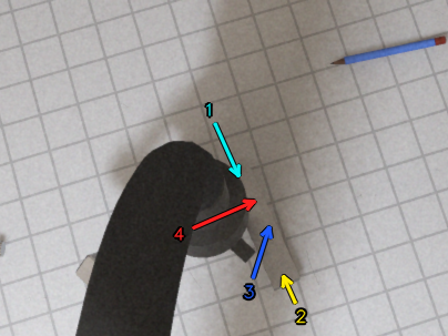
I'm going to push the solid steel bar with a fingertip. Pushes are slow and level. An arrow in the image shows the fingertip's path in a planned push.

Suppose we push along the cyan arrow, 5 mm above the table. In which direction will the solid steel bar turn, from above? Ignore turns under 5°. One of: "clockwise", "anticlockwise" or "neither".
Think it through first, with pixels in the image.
The push goes from (215, 124) to (238, 175).
In the image, it goes mostly down.
The center of mass is at (259, 223).
The push's line passes through the center of mass.
Pushing down, through the center of mass, slides it with almost no turn.
Answer: neither
